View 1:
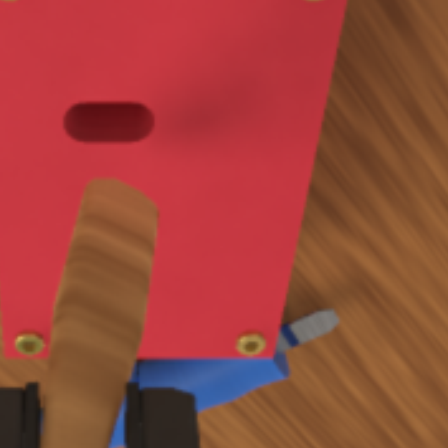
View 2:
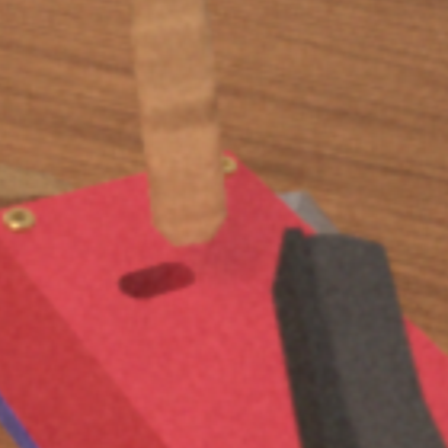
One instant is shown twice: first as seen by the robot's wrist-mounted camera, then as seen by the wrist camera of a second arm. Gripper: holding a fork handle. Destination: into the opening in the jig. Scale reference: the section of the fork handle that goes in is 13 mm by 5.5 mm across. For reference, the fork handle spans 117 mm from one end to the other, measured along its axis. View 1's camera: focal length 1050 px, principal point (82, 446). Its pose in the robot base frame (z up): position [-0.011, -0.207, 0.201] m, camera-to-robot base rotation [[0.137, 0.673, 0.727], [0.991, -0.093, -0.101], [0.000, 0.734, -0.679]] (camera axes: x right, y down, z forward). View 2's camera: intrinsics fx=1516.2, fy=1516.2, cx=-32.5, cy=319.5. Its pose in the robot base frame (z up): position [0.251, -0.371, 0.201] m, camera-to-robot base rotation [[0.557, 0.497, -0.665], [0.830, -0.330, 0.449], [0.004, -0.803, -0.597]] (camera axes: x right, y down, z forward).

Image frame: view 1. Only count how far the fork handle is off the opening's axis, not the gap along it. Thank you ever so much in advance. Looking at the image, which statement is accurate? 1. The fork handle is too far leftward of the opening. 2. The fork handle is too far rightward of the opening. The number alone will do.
2
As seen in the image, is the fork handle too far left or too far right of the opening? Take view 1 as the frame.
Too far right
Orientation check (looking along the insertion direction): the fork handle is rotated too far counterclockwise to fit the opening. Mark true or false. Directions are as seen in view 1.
False
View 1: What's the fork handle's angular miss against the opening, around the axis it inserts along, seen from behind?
24 degrees clockwise
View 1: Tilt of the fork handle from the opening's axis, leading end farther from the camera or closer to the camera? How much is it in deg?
Farther, 13°
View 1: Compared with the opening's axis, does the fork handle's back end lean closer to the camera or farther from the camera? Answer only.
Closer
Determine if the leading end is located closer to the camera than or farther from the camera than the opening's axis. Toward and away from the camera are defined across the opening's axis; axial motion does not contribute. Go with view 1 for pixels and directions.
Farther
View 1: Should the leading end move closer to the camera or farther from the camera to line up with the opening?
Closer
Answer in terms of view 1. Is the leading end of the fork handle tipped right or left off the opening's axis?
Right
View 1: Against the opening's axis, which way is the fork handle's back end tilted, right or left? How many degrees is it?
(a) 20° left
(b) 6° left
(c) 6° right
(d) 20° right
b
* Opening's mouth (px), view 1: (108, 122)
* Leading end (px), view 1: (123, 193)
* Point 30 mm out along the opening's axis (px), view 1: (111, 239)
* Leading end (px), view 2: (191, 239)
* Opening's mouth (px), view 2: (156, 280)
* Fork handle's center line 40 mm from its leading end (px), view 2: (170, 26)
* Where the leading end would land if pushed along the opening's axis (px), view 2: (182, 293)
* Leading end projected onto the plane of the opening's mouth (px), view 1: (122, 147)
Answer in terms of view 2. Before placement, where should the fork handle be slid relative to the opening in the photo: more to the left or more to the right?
It should be slid more to the left.
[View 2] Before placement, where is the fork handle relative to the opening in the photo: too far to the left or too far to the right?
It's too far to the right.
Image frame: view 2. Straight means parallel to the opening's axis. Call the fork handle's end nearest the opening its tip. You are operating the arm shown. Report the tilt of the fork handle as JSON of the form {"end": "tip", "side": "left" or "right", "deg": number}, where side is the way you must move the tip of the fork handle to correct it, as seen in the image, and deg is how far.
{"end": "tip", "side": "left", "deg": 13}
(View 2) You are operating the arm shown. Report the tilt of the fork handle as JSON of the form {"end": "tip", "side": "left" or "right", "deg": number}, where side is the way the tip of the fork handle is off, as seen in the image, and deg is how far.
{"end": "tip", "side": "right", "deg": 13}
